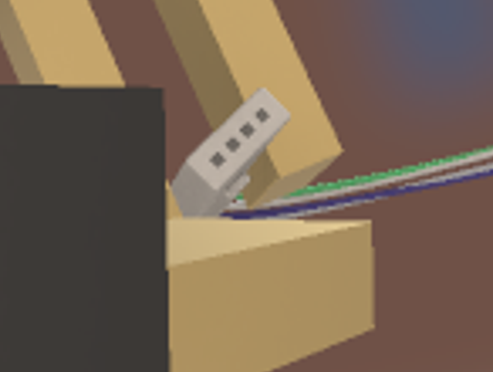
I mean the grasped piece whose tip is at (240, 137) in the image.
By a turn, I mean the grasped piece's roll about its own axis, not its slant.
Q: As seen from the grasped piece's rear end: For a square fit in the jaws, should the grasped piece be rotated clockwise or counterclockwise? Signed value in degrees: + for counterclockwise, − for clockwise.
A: 22.0
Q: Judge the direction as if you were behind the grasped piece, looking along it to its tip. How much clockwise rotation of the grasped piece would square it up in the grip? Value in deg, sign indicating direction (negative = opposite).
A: -22.0
